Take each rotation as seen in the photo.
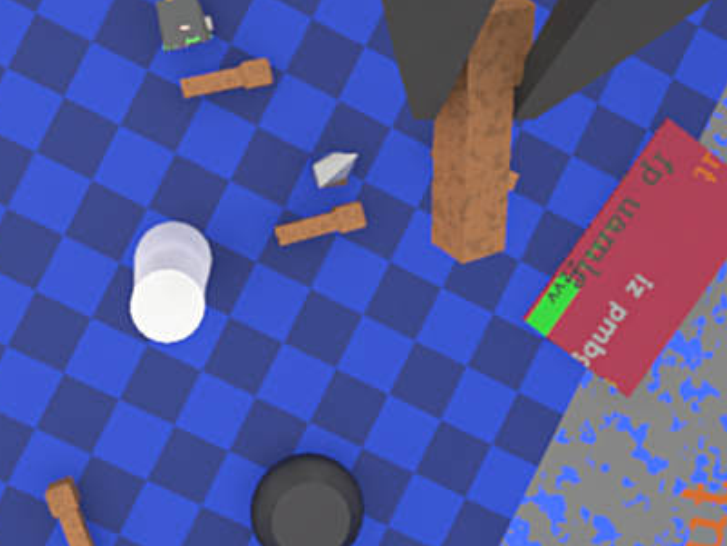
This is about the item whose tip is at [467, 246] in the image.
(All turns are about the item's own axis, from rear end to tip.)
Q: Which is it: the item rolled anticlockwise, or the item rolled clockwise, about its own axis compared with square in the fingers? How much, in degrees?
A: 26 degrees anticlockwise
